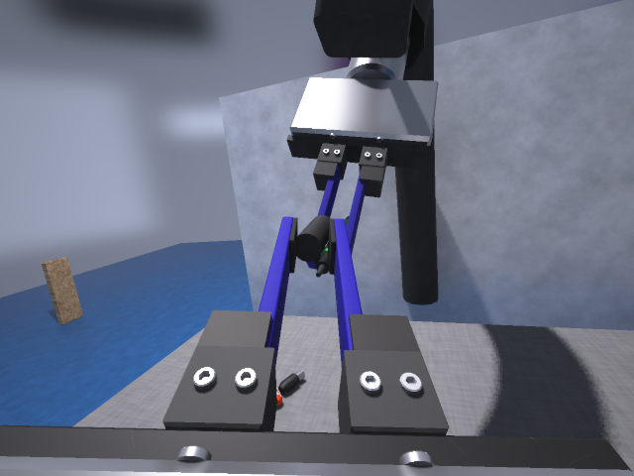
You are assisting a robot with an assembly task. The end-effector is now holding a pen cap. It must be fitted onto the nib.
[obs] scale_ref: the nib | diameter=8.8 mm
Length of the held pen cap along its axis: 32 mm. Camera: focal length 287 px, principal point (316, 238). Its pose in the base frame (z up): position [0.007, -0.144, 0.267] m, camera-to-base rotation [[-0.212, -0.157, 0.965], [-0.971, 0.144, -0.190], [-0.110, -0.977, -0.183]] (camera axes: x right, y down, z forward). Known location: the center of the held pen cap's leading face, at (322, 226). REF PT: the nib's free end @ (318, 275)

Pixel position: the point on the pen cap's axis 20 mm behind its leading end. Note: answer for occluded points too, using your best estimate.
(313, 238)
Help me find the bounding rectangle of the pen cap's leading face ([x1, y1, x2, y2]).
[311, 214, 334, 237]
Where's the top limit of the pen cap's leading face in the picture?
(322, 214)
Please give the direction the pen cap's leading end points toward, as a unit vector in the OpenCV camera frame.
[0.22, -0.31, 0.93]
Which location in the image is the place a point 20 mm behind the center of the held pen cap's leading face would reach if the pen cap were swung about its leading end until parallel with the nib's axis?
(311, 238)
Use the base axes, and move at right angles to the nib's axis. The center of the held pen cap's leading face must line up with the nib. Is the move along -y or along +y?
+y
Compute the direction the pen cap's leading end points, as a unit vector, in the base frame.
[0.89, -0.43, 0.11]
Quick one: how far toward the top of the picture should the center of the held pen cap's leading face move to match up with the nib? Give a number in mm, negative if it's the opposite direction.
-28
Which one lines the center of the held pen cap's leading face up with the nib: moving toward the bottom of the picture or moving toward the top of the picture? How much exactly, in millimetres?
down, 28 mm
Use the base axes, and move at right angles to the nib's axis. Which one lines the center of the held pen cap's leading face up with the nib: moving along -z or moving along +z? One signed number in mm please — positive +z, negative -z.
-27
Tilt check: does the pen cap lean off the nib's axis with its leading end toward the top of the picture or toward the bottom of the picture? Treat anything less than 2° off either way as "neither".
neither
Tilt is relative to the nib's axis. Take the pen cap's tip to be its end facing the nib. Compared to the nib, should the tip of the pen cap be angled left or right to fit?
Right.
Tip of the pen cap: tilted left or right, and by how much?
Left by 3°
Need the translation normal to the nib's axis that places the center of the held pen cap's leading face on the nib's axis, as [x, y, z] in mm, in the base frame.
[5.4, 4.3, -26.9]
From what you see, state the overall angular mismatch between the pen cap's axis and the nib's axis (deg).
3°
